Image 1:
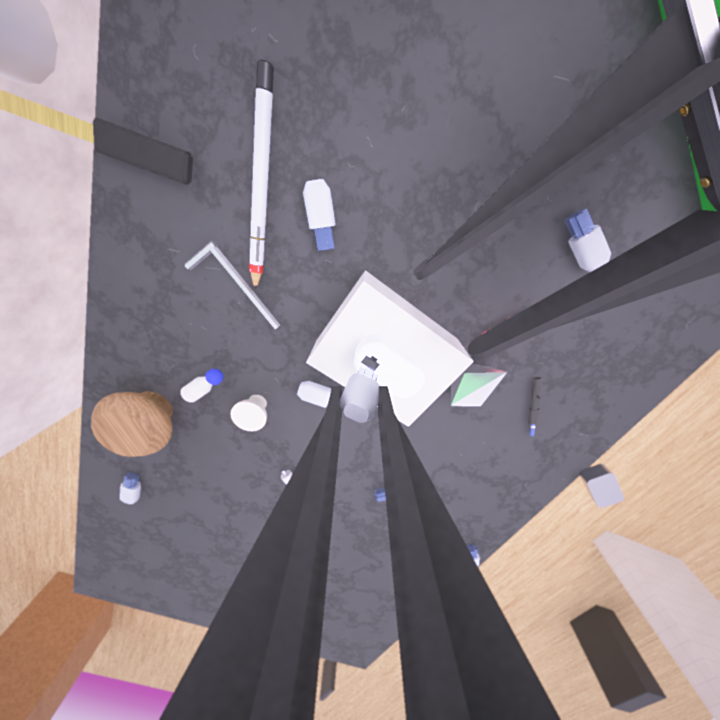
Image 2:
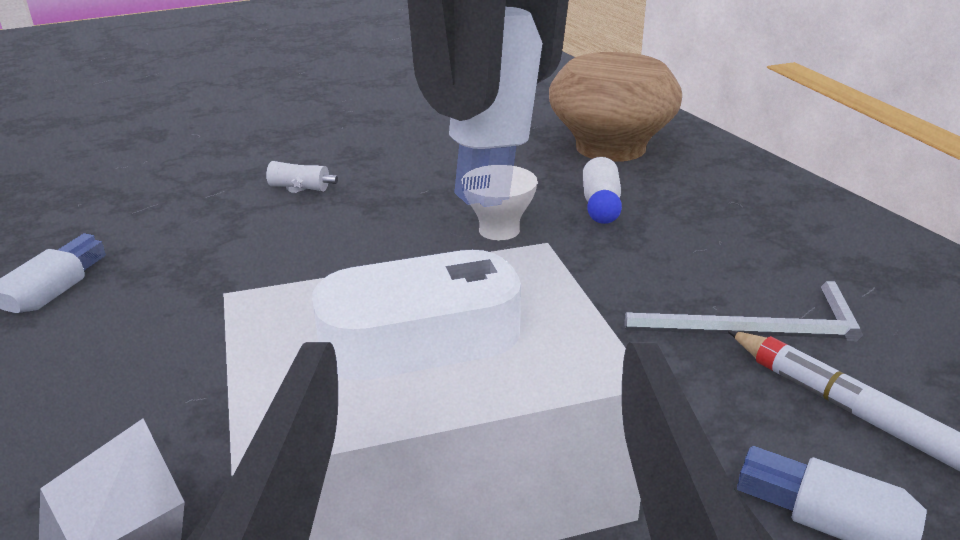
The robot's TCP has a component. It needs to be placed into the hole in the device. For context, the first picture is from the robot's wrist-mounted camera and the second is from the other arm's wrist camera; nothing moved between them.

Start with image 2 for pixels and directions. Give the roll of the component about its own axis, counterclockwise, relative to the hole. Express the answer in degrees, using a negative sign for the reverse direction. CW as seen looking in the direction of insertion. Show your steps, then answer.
Across its leading end, its midline runs from (460, 199) to (502, 194)
Matched to the hole, that would run from (458, 197) to (504, 196)
So it's rolled about 12° counterclockwise
Answer: 12
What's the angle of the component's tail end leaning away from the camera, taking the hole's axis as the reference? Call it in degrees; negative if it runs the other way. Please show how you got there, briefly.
If it were straight, the component would be seen about 64° from end-on
It's seen about 66° from end-on
Its tail end leans 66 - 64 = 2° away from the camera, so its leading end points toward the camera
Answer: 2
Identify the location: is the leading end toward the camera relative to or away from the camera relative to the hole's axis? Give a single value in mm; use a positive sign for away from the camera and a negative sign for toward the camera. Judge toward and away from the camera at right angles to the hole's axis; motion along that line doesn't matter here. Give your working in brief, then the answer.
Image 2: leading end at (481, 196), hole at (471, 269)
Image 1: leading end at (366, 375), hole at (370, 363)
Let g be the gap along the axis, d the offset away from image 2's camera, and s the offset to the right in image 2
s ≈ 2.8 mm
In image 2 it looks 17.5 mm out along the axis: 0.85 g + 0.52 d = 17.5
In image 1 it looks -1.9 mm across the axis (right is positive): -0.77 d - 0.63 s = -1.9
Solving: g = 20.5 mm, d = 0.2 mm
Answer: 0.2
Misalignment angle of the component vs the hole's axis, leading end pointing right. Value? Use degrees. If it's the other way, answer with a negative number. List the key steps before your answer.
Leading end at (481, 196)
20 mm back along its center line: (491, 117)
If it were straight, that would be at (480, 118)
The difference has a component of 10.4 px right
At about 4.37 px/mm, that's 10.4 / 4.37 = 2.4 mm
Its tail end leans asin(2.4 / 20) = 7° that way, so its leading end points left
Answer: -7
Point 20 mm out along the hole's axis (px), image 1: (370, 377)
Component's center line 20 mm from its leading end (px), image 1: (362, 389)
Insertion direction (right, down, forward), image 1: [0.04, -0.43, 0.90]
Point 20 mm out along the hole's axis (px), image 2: (469, 198)
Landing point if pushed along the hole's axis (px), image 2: (482, 268)
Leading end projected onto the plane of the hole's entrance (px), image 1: (367, 360)
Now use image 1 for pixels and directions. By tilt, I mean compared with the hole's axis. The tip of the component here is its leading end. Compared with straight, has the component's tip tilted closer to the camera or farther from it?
Farther from the camera.
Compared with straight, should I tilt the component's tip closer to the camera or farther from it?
Closer to the camera.
